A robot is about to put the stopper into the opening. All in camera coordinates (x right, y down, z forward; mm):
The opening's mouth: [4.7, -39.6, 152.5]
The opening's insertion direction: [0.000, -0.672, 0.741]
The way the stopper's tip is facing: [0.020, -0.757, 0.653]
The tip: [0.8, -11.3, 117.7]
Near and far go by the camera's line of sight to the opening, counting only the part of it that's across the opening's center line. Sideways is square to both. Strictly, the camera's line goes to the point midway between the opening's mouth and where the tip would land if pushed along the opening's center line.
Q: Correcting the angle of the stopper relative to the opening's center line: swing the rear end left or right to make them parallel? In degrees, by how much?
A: Right, 1°
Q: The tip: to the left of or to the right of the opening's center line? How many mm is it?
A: Left, 3.9 mm
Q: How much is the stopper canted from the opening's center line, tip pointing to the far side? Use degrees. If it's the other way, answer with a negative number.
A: -7
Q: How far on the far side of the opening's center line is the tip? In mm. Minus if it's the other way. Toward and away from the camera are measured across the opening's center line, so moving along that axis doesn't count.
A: -2.6
